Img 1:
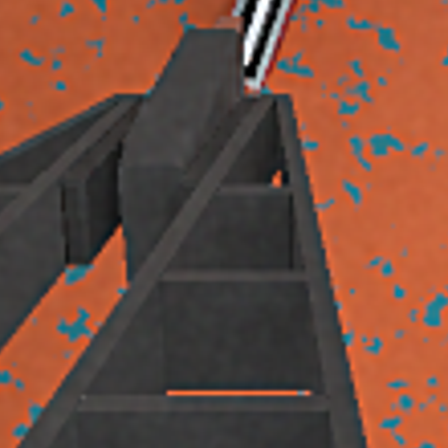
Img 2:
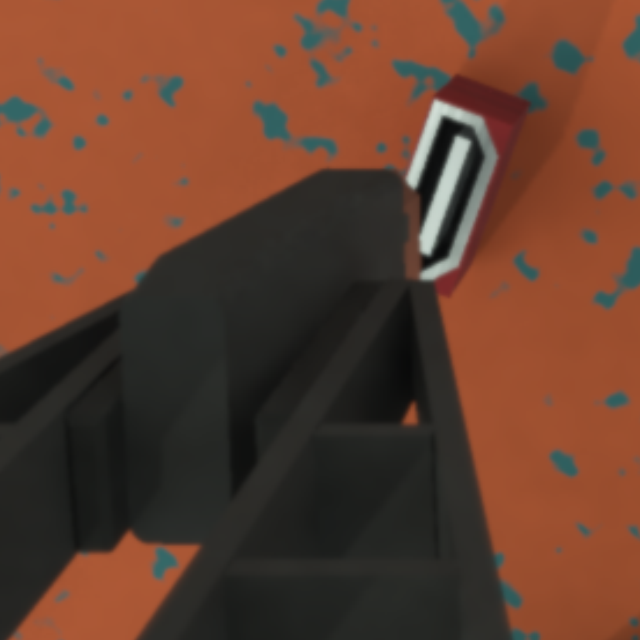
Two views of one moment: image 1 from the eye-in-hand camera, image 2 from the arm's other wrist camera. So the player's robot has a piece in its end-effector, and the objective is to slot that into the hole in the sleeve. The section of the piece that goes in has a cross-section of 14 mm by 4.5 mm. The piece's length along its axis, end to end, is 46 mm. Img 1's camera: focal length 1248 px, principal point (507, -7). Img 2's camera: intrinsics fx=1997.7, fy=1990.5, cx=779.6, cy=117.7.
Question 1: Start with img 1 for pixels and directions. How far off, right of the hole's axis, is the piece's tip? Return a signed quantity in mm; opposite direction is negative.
0.1

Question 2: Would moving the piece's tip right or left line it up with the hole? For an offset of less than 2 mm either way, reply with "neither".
neither

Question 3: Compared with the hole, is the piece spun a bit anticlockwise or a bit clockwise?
anticlockwise

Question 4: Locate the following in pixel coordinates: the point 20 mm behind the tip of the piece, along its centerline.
(201, 130)

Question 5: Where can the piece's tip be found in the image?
(227, 69)

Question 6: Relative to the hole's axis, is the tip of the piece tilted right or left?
Left

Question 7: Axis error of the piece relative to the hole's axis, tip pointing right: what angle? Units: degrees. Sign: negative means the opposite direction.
-3

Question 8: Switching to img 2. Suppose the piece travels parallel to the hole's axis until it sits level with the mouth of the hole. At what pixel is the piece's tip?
(440, 198)

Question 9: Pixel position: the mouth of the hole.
(441, 197)

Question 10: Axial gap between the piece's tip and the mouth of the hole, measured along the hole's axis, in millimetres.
19.7 mm

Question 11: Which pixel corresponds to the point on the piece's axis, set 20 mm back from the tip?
(316, 314)

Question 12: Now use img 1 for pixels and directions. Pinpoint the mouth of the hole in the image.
(253, 29)

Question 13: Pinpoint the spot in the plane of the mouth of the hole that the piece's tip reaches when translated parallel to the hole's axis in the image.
(254, 29)

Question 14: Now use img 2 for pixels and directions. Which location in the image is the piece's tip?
(393, 255)

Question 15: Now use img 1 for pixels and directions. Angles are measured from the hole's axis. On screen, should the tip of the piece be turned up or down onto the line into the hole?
down

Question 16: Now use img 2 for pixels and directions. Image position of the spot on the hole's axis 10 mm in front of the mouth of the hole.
(418, 225)

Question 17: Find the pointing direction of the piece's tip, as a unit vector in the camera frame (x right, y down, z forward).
[0.08, -0.14, 0.99]

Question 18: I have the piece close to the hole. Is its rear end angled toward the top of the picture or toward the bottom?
Top

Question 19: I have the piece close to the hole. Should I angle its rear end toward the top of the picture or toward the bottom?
Bottom
